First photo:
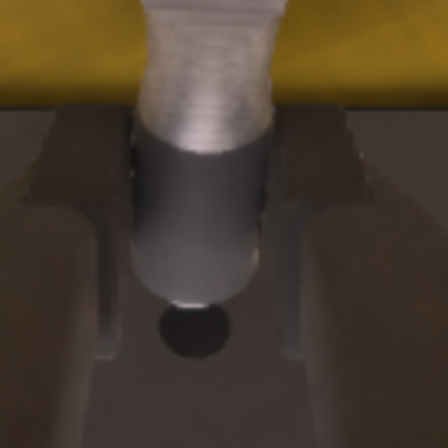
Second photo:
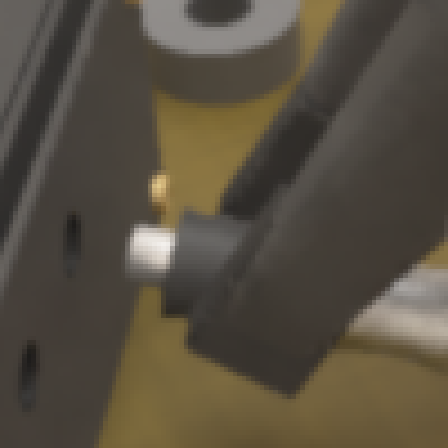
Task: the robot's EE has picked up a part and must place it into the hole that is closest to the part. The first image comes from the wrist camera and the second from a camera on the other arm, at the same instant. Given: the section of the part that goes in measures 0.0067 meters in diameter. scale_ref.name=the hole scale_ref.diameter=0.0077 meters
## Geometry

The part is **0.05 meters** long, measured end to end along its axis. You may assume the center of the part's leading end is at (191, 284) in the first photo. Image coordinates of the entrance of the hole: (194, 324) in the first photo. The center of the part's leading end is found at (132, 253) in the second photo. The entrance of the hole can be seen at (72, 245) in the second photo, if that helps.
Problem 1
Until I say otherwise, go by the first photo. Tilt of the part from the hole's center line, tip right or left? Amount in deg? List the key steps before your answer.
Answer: Tip at (191, 284)
30 mm back along its center line: (208, 67)
If it were straight, that would be at (189, 111)
The difference has a component of 19.8 px right
At about 11.44 px/mm, that's 19.8 / 11.44 = 1.7 mm
Its tail end leans asin(1.7 / 30) = 3° that way, so its tip points left
So: left, 3°
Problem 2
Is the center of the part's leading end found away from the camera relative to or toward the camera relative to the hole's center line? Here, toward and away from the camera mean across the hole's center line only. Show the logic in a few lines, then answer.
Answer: The first photo: tip at (191, 284), hole at (194, 324)
The second photo: tip at (132, 253), hole at (72, 245)
Let g be the gap along the axis, d the offset away from the first photo's camera, and s the offset to the right in the first photo
s ≈ -0.4 mm
In the first photo it looks 4.2 mm out along the axis: 0.45 g + 0.89 d = 4.2
In the second photo it looks 7.0 mm out along the axis: 0.97 g + 0.16 d - 0.18 s = 7.0
Solving: g = 6.9 mm, d = 1.2 mm
So: away
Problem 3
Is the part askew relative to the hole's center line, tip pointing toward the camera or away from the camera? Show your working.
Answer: If it were straight, the part would be seen about 29° from end-on
It's seen about 39° from end-on
Its tail end leans 39 - 29 = 10° away from the camera, so its tip points toward the camera
So: toward
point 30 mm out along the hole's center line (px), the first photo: (193, 169)
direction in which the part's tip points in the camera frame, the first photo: [-0.06, 0.77, 0.64]
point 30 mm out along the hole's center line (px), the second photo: (326, 254)
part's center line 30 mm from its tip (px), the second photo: (382, 307)
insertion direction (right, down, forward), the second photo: [-1.00, -0.03, 0.09]
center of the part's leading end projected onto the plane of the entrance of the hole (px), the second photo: (74, 251)
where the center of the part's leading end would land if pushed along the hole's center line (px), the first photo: (191, 314)
